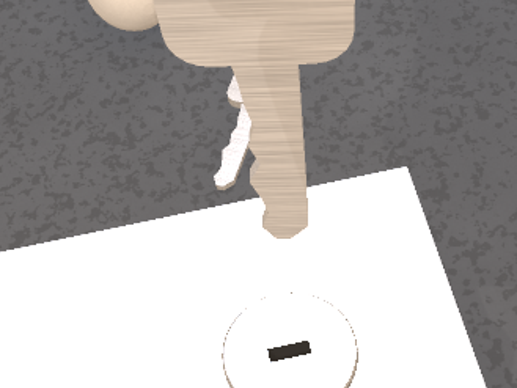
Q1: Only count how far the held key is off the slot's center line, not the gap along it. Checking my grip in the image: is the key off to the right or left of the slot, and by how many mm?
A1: Right, 2 mm
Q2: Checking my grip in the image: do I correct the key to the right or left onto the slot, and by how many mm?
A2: Left, 2 mm
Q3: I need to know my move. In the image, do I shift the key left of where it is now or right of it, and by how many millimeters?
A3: Left of it, 2 mm
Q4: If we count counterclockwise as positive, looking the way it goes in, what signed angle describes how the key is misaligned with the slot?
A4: -13°
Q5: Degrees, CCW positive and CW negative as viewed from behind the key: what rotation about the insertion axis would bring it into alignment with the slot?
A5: 13°
